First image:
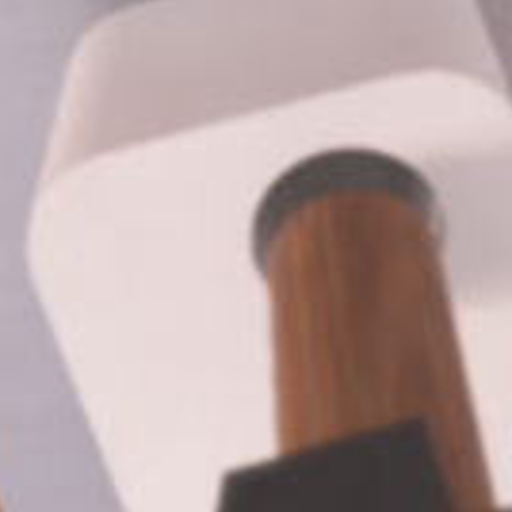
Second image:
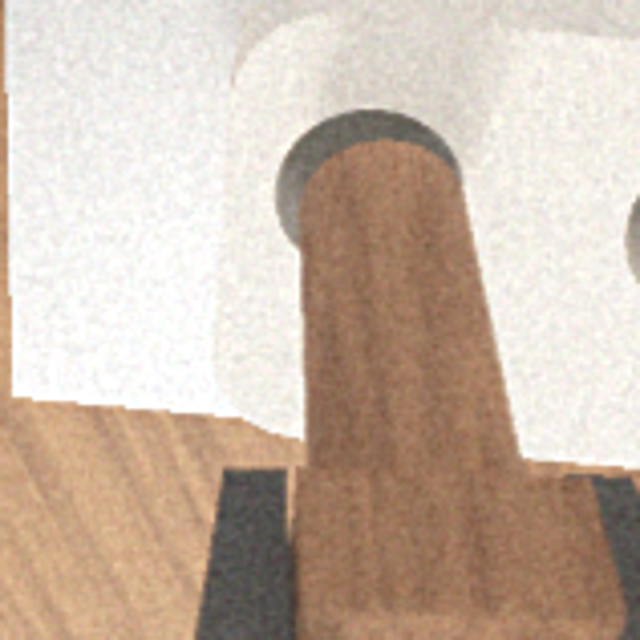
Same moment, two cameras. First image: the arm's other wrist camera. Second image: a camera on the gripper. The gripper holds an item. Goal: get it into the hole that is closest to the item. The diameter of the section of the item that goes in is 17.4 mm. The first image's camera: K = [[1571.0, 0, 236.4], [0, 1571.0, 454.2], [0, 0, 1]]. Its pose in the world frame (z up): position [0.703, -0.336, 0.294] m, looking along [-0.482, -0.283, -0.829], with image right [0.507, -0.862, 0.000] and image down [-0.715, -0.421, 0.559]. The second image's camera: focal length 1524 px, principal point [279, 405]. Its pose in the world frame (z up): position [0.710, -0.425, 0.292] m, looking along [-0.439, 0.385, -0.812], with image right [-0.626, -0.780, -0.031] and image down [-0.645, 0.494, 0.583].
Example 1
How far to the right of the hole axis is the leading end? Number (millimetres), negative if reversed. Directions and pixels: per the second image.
+1.3

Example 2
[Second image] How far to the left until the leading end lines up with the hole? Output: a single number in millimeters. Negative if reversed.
+1.3

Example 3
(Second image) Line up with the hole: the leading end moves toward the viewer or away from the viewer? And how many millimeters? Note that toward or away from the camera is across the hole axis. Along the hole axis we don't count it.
0.1 mm toward

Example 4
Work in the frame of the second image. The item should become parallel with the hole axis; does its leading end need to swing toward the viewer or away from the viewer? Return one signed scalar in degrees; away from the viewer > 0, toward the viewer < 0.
+0.6

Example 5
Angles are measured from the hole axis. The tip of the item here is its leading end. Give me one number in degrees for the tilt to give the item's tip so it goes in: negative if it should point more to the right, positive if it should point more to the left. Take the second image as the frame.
-2.1°

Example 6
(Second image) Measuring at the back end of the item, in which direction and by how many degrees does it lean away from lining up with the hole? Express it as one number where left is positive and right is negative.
-2.1°

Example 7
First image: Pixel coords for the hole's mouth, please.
[347, 238]

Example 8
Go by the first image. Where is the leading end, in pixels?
[354, 269]

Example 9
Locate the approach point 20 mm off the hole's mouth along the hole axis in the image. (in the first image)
[360, 336]

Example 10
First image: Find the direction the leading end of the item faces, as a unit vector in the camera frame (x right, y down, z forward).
[-0.01, -0.59, 0.81]

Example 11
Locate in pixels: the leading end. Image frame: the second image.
[382, 217]

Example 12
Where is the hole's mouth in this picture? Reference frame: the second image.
[369, 196]

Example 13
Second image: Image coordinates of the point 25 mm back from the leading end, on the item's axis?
[399, 355]

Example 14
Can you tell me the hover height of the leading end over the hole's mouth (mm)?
4.3

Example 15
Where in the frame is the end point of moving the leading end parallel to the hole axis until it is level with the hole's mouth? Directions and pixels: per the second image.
[381, 197]

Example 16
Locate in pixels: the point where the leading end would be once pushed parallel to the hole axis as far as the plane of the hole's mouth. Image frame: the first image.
[351, 249]
